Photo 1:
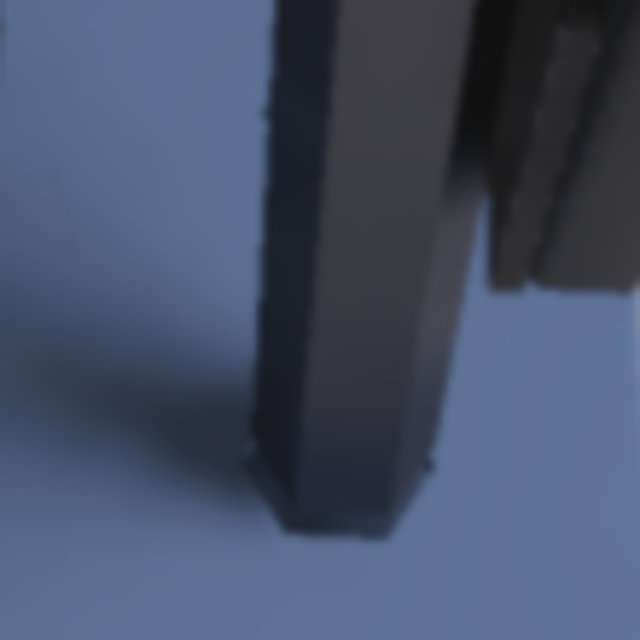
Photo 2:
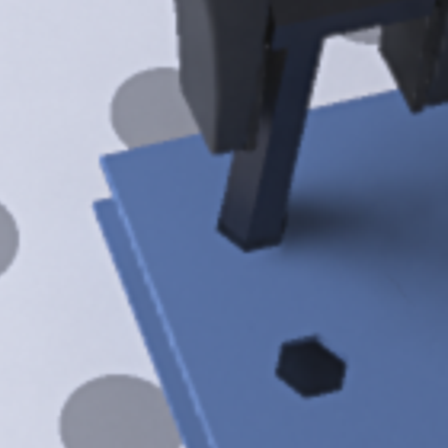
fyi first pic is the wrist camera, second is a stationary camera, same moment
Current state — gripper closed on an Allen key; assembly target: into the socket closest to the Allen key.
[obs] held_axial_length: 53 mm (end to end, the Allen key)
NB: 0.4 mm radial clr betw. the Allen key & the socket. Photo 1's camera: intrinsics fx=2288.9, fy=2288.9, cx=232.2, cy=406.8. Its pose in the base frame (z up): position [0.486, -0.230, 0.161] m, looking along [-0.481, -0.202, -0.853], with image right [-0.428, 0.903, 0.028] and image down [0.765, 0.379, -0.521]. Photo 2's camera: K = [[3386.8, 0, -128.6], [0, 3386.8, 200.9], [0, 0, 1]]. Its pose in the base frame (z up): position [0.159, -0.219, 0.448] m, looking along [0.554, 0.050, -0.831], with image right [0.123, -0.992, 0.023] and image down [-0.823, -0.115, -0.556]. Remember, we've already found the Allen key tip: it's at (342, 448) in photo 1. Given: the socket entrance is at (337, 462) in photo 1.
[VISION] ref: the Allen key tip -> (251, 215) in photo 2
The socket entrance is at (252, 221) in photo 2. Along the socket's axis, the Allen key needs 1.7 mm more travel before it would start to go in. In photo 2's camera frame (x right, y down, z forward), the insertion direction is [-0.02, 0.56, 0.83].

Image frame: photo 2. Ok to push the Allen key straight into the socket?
Yes. It's lined up and straight, so push it straight in.

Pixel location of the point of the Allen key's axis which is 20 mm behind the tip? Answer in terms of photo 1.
(369, 228)

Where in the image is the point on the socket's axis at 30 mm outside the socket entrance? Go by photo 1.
(383, 112)

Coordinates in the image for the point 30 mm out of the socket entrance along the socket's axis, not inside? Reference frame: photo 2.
(278, 97)

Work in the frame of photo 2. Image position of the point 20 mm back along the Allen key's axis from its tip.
(270, 132)

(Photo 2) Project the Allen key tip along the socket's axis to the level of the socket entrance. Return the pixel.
(250, 221)

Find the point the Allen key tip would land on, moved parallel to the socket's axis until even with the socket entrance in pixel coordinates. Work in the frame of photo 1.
(340, 463)
